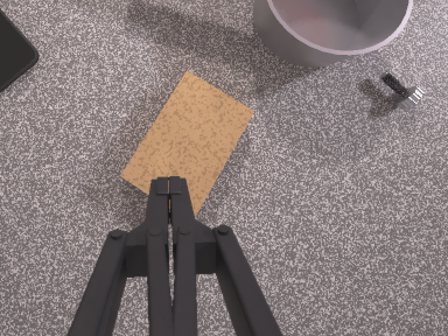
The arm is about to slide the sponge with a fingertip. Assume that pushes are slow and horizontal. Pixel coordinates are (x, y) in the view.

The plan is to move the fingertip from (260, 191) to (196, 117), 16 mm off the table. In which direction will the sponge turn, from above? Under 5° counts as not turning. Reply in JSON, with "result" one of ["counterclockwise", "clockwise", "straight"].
{"result": "counterclockwise"}
